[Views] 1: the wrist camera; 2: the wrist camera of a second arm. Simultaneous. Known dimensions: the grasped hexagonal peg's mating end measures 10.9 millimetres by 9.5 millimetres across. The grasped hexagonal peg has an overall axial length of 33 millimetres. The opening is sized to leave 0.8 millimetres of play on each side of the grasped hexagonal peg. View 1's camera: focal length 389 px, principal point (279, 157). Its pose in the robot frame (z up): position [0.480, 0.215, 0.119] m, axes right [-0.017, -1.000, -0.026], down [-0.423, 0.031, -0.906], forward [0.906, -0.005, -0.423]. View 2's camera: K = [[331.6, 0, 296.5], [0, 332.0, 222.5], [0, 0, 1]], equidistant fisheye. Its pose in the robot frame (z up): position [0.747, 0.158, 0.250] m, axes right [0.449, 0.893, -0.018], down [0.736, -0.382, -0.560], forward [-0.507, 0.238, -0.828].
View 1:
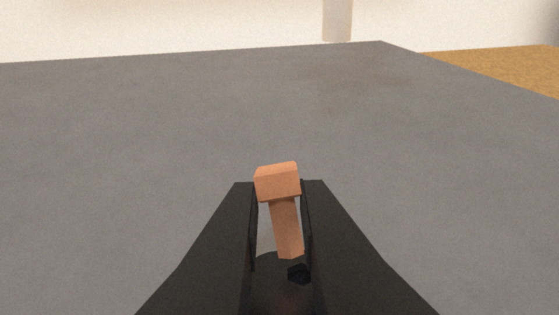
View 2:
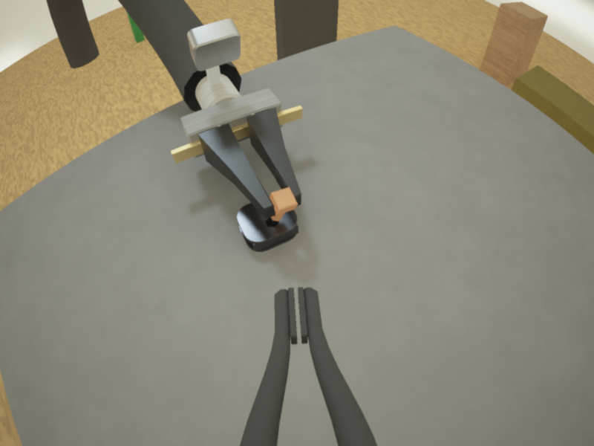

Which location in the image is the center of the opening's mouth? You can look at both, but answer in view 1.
(301, 273)
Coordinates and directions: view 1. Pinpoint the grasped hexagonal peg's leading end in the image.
(291, 253)
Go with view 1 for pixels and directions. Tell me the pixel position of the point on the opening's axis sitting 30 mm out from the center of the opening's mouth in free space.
(301, 205)
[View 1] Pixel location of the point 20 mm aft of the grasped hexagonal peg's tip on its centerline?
(281, 201)
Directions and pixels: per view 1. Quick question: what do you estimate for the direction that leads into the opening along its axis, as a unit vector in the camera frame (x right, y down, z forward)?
[0.03, 0.91, 0.42]
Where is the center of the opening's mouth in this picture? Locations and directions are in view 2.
(272, 221)
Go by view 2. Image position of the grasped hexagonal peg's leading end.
(276, 215)
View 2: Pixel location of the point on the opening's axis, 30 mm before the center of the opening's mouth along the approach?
(269, 200)
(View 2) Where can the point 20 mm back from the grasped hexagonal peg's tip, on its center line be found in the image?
(281, 205)
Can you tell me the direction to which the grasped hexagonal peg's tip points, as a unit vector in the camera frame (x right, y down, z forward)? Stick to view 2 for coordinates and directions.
[-0.25, 0.38, 0.89]
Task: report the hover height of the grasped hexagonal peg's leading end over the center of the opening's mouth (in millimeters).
8.6
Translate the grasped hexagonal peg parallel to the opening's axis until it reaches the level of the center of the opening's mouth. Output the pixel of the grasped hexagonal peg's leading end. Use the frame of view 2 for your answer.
(277, 221)
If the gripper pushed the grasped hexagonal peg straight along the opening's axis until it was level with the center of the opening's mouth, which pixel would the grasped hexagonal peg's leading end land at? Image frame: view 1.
(291, 271)
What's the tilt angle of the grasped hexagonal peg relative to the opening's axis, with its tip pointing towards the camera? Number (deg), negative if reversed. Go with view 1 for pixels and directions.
+16
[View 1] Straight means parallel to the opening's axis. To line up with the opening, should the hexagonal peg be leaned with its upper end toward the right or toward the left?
Its upper end should be leaned toward the right.
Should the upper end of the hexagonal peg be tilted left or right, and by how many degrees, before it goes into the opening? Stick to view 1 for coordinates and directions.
Right, 10 degrees
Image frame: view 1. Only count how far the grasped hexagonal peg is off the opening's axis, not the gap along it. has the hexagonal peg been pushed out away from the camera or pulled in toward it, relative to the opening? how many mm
pushed out away from the camera, 1.4 mm
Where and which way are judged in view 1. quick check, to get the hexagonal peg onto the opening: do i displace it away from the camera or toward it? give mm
toward the camera, 1.4 mm
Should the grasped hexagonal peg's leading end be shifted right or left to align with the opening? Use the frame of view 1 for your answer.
right
